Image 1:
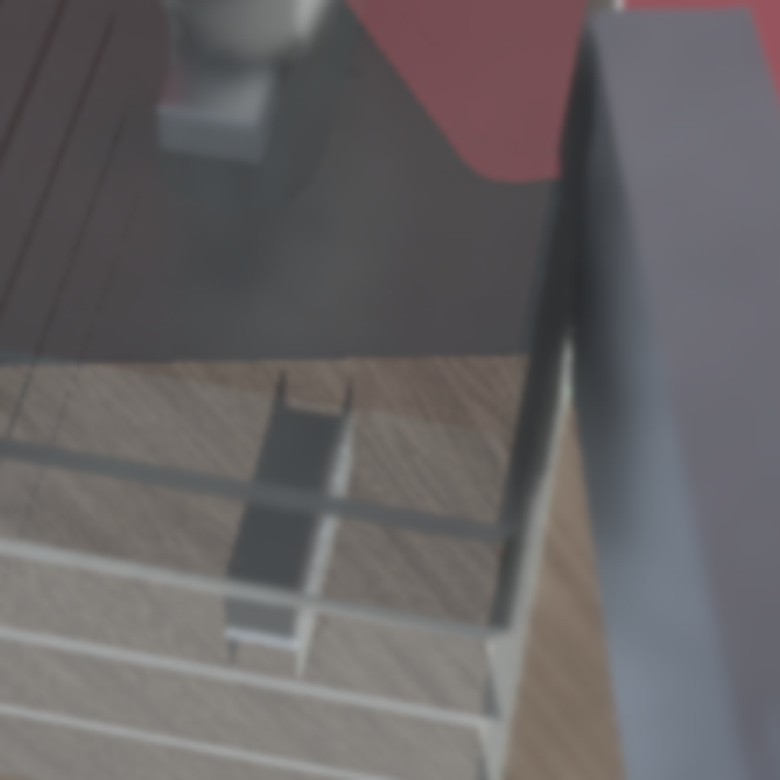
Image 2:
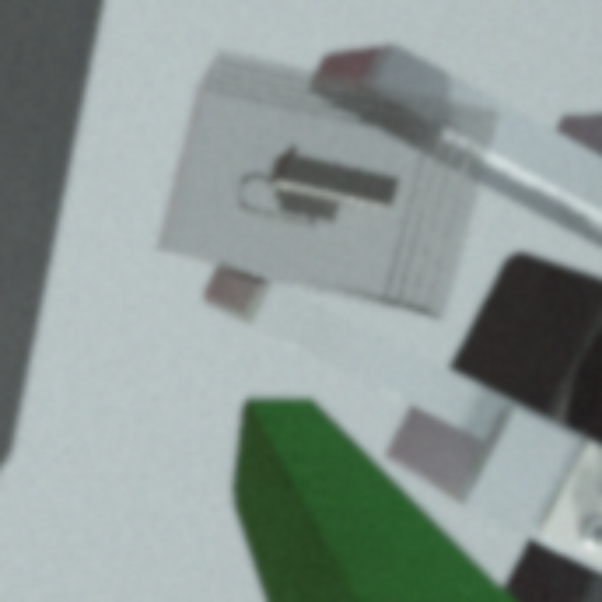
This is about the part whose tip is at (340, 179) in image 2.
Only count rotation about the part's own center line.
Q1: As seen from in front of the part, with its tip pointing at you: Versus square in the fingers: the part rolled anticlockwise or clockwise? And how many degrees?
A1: anticlockwise, 12°
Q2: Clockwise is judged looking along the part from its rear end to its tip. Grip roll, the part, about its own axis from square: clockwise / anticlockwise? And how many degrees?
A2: clockwise, 12°
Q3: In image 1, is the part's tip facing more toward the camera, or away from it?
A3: away
